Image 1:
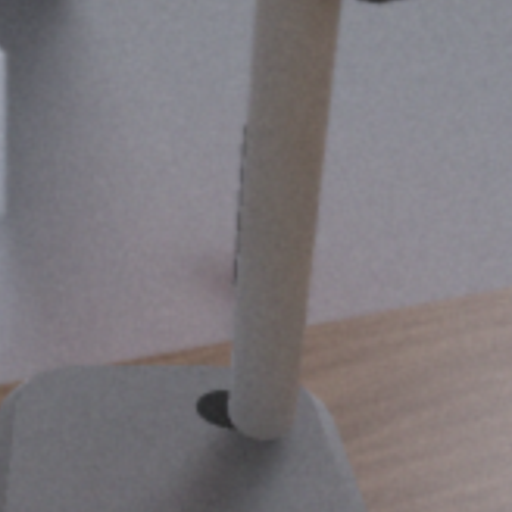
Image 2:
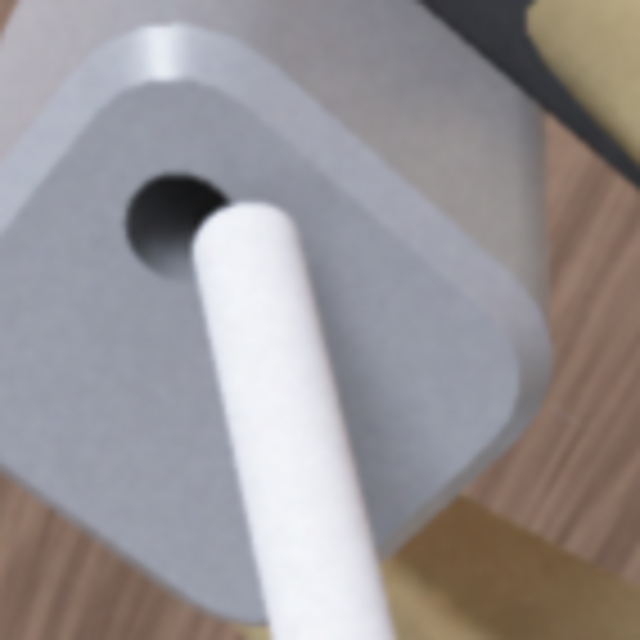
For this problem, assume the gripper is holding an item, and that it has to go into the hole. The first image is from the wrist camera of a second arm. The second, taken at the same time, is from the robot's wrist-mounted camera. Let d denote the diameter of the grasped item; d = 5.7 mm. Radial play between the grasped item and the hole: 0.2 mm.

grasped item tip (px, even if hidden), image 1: (261, 417)
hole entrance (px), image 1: (231, 408)
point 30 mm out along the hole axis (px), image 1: (243, 78)
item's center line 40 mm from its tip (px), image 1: (296, 20)
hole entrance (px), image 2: (182, 228)
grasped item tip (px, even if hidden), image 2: (244, 238)
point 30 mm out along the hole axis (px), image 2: (109, 565)
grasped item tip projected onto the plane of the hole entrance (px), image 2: (245, 230)
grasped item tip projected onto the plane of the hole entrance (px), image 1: (260, 426)

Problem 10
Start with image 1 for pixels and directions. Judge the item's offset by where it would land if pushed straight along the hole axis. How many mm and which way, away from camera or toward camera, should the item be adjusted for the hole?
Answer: 2.2 mm away from the camera.

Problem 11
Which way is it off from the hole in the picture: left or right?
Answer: Right

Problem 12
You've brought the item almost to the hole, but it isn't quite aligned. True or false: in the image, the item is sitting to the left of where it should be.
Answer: False

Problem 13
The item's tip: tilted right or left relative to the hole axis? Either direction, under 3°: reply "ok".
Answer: ok

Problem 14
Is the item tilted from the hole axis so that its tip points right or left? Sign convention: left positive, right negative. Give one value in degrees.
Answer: 1

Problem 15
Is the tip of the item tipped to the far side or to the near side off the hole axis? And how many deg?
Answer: far side, 19°

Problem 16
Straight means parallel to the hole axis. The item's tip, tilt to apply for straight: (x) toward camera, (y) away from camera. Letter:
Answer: x

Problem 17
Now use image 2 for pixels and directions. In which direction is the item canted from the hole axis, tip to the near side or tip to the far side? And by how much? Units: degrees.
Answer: near side, 11°

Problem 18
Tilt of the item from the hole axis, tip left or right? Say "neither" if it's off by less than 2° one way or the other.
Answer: left

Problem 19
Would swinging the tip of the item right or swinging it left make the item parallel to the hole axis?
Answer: right
